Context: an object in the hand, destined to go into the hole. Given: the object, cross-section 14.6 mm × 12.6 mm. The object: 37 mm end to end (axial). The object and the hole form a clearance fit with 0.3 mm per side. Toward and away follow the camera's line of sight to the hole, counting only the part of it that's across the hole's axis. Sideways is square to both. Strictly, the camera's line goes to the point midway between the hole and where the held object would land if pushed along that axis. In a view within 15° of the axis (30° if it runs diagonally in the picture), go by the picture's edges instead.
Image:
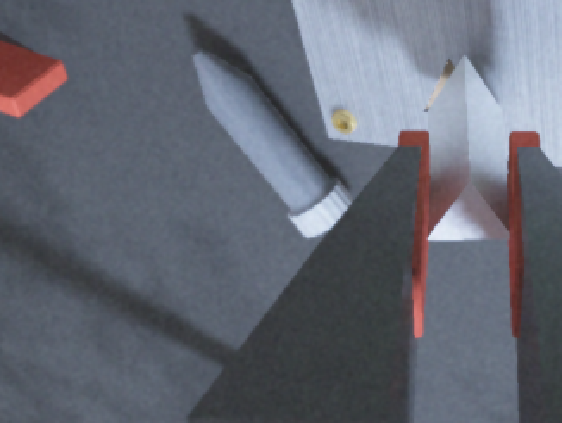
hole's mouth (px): (454, 97)
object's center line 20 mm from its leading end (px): (467, 155)
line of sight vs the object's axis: 34°
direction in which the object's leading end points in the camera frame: [-0.03, -0.69, 0.73]
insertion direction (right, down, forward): [0.35, -0.64, 0.68]
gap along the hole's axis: 3.8 mm
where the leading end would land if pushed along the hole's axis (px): (471, 81)
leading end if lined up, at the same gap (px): (447, 107)
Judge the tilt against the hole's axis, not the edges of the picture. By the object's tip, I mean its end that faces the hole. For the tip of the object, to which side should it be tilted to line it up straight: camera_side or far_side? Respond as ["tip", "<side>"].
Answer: ["tip", "camera_side"]
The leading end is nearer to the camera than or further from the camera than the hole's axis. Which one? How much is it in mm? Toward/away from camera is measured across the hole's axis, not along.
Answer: nearer, 5.7 mm
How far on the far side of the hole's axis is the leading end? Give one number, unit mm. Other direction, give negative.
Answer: -5.7
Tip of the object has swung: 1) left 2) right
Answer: 1
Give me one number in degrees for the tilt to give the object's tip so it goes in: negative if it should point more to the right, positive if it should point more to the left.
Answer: -19°
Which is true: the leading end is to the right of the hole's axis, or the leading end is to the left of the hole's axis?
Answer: right
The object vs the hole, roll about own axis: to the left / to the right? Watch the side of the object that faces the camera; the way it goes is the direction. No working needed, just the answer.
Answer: right
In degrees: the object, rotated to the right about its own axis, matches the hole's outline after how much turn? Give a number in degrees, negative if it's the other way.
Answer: -7
